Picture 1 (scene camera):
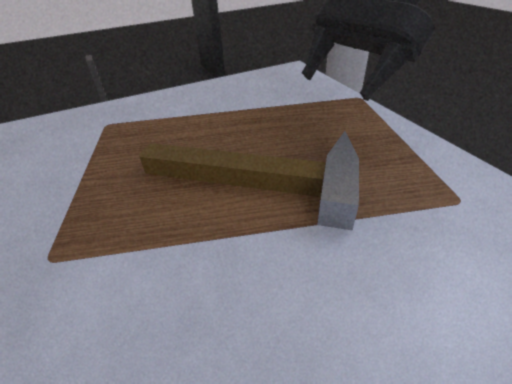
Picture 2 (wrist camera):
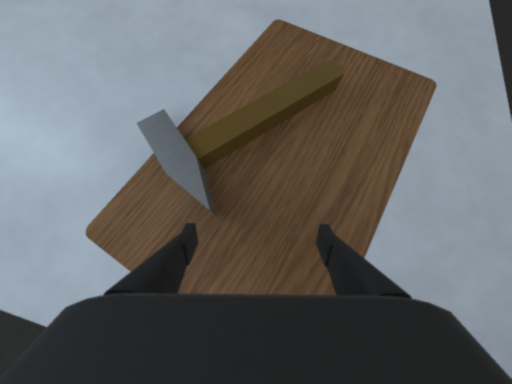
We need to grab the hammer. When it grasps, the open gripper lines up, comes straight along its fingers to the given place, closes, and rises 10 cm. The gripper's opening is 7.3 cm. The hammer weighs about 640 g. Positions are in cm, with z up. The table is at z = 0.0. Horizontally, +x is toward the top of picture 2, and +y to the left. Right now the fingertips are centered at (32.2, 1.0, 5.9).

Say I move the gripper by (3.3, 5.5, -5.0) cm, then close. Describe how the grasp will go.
It swings in the fingers, since they grip too far from its center of mass.

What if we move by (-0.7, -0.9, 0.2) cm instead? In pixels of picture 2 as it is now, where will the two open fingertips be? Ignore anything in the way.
(210, 245) and (335, 246)

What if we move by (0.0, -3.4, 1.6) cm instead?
(252, 229) and (391, 230)

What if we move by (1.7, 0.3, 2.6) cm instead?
(178, 193) and (322, 194)
